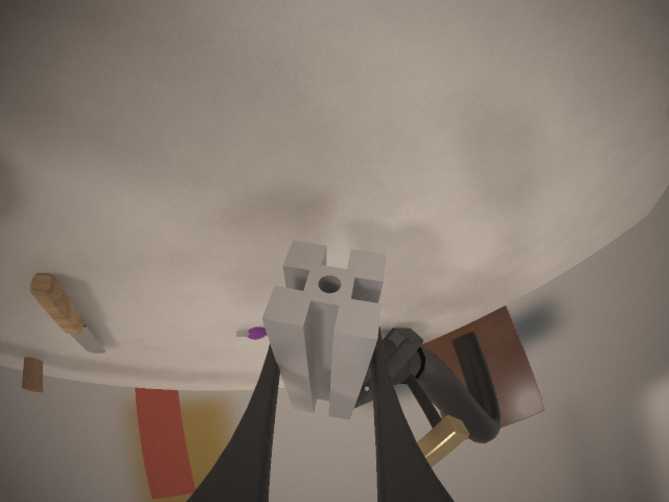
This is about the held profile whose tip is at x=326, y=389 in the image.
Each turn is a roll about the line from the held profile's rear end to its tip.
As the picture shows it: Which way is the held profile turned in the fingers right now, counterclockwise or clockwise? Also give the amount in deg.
clockwise, 10.0°
